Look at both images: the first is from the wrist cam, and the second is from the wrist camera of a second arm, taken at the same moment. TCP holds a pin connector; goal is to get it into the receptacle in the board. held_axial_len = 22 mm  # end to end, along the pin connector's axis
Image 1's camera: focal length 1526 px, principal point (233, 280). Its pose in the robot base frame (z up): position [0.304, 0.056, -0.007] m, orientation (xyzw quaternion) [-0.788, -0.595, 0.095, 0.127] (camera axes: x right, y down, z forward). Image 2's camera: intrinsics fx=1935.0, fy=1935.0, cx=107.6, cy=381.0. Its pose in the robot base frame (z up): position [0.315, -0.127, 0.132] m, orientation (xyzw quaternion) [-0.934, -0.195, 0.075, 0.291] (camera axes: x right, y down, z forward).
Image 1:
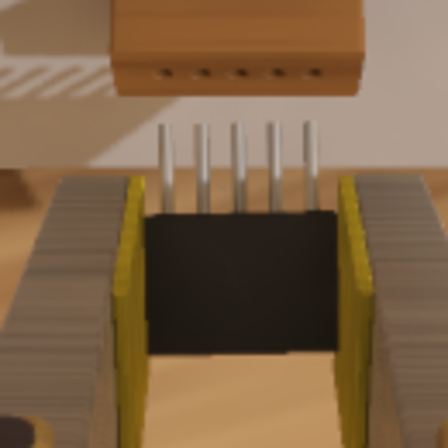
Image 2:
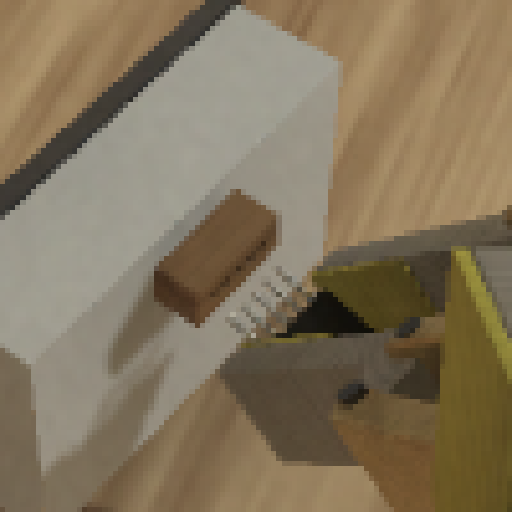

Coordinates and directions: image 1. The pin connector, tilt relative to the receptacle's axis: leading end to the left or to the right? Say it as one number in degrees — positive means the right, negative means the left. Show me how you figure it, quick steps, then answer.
Leading end at (238, 123)
20 mm back along its center line: (242, 330)
If it were straight, that would be at (238, 321)
The difference has a component of 4.1 px to the right
At about 10.57 px/mm, that's 4.1 / 10.57 = 0.4 mm
Its tail end leans asin(0.4 / 20) = 1° that way, so its leading end points to the left
=> -1

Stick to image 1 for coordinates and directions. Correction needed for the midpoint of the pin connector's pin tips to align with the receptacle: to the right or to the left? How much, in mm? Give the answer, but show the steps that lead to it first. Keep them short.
Leading end at (238, 123), receptacle at (237, 74)
Gap along the axis ≈ 3.4 mm
Pushed straight in, it lands at (237, 91)
Its miss has a component of 0.6 px to the right
Scale that way ≈ 10.41 px/mm
Offset = 0.6 / 10.41 = 0.1 mm
=> Left, 0.1 mm

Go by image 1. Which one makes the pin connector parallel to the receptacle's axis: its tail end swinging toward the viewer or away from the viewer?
Toward

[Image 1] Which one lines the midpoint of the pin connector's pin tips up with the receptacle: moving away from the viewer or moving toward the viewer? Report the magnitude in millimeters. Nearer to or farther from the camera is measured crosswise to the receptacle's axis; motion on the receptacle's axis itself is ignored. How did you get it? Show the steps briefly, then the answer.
Image 1: leading end at (238, 123), receptacle at (237, 74)
Image 2: leading end at (253, 292), receptacle at (238, 270)
Let g be the gap along the axis, d the offset away from image 1's camera, and s the offset to the right in image 1
s ≈ 0.1 mm
In image 1 it looks 4.7 mm out along the axis: 0.9 g + 0.44 d = 4.7
In image 2 it looks 2.0 mm across the axis (down is positive): 0.54 d - 0.84 s = 2.0
Solving: g = 3.3 mm, d = 3.9 mm
=> Toward, 3.9 mm
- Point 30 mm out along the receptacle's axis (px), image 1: (238, 381)
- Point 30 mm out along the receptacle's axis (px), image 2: (377, 356)
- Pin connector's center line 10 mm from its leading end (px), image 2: (295, 329)
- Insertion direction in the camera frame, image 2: [-0.77, -0.51, 0.38]
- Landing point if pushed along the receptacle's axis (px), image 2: (238, 283)

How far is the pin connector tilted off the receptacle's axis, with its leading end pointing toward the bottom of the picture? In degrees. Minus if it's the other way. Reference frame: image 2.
-9

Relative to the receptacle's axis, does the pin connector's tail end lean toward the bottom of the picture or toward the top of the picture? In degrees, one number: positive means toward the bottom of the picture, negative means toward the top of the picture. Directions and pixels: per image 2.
+9
